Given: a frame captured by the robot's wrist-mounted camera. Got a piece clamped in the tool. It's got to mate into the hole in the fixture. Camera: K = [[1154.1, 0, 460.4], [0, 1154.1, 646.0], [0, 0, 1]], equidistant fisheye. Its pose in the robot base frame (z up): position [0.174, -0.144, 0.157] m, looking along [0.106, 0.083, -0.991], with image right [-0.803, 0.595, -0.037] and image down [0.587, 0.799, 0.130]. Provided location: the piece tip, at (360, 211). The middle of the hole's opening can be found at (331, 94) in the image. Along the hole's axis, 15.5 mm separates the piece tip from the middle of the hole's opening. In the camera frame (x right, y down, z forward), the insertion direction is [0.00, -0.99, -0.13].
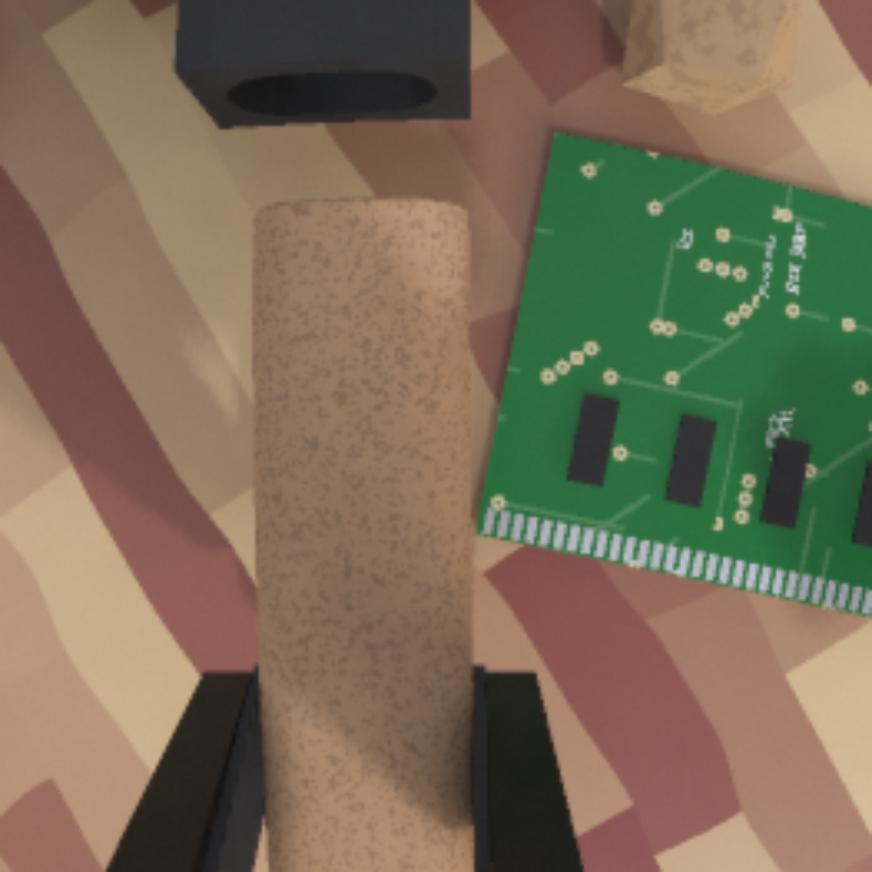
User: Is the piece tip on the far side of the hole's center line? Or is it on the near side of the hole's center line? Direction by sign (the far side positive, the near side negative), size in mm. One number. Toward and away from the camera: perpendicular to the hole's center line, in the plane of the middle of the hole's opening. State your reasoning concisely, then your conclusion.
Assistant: Tip at (360, 211), hole at (331, 94)
Gap along the axis ≈ 15.5 mm
Pushed straight in, it lands at (361, 83)
Its miss has a component of 10.9 px to the near side
Scale that way ≈ 2.91 px/mm
Offset = 10.9 / 2.91 = 3.7 mm
Answer: -3.7
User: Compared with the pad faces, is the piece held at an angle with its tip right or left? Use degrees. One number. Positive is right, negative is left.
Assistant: -1
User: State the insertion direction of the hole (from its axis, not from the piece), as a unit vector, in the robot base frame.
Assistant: [-0.60, -0.80, 0.00]
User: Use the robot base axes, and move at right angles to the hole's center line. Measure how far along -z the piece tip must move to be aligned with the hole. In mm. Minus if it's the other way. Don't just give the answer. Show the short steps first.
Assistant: Move right ≈ -3.5 mm, along [-0.80, 0.59, -0.14]
Move to the far side ≈ 3.8 mm, along [0.11, -0.08, -0.99]
z: -3.5 × -0.14 + 3.8 × -0.99 = -3.3 mm
Answer: 3.3
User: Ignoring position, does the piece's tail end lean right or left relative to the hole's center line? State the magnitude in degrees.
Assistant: 1 degree right
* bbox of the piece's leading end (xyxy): [258, 196, 461, 225]
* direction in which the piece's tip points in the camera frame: [-0.01, -0.99, -0.13]
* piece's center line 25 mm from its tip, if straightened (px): (358, 432)
